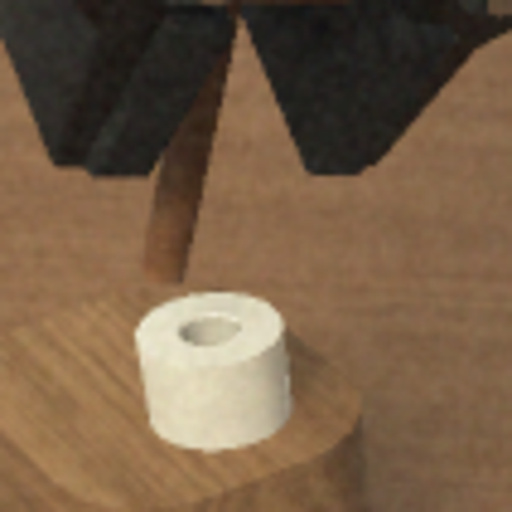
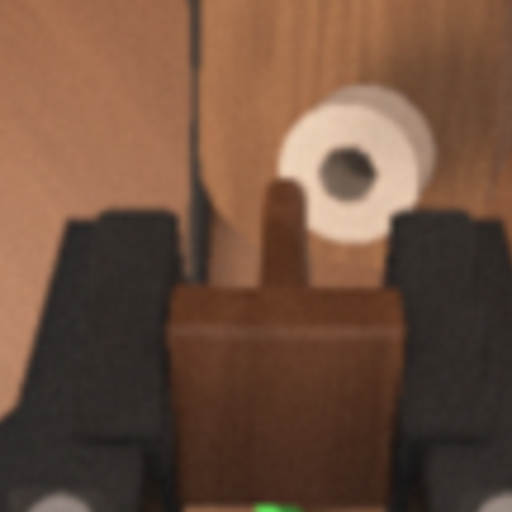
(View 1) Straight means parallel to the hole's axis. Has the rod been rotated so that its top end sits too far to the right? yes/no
yes
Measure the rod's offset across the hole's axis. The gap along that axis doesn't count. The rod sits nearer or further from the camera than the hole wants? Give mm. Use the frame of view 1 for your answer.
Nearer, 2.5 mm.
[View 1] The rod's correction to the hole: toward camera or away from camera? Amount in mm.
Away from camera, 2.5 mm.
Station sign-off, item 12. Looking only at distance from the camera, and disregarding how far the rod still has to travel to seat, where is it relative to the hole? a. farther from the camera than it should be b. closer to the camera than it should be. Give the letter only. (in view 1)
b
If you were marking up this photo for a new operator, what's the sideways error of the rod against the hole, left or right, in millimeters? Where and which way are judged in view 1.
Left, 3.8 mm
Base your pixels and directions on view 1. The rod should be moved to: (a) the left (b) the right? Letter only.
b
